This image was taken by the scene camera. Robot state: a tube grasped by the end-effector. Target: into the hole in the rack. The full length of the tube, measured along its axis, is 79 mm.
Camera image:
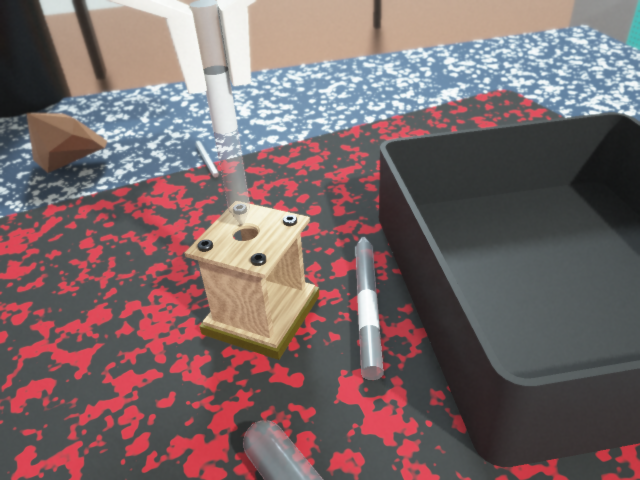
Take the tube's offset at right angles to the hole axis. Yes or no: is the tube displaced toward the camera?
No

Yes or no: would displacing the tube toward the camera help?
Yes

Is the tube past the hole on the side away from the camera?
Yes
